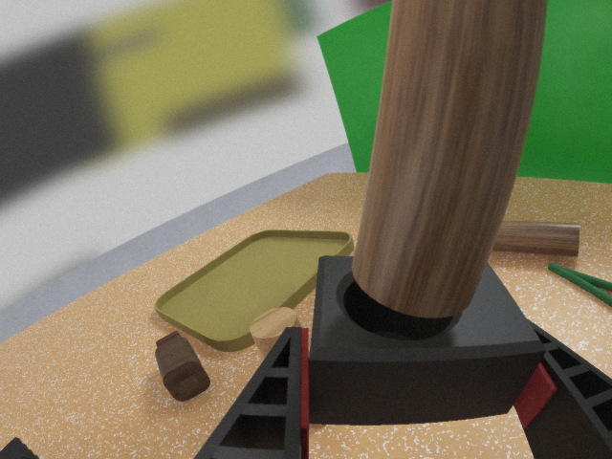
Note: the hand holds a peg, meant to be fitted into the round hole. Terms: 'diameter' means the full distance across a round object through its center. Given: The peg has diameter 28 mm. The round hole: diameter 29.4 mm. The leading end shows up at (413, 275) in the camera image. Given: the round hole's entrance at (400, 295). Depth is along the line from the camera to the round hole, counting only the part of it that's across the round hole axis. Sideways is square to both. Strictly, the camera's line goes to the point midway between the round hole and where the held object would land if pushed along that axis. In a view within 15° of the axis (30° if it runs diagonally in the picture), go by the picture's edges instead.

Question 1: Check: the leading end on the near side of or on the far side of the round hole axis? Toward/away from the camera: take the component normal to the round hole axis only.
Near side

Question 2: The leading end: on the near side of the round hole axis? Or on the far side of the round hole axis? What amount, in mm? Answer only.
Near side, 7.2 mm

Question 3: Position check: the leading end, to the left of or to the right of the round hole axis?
Right

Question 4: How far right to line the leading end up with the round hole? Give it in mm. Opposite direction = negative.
-2.3
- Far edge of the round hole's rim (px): (406, 267)
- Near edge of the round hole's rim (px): (391, 332)
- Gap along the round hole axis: 11.0 mm
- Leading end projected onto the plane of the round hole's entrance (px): (405, 314)
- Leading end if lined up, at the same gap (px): (407, 258)
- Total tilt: 6°
